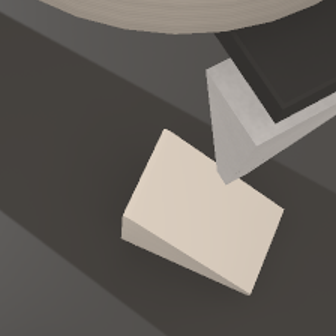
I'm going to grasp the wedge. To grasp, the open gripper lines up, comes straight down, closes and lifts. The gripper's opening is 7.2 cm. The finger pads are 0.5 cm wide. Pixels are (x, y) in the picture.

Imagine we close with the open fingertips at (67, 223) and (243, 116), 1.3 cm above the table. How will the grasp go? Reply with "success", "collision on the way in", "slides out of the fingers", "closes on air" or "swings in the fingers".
slides out of the fingers
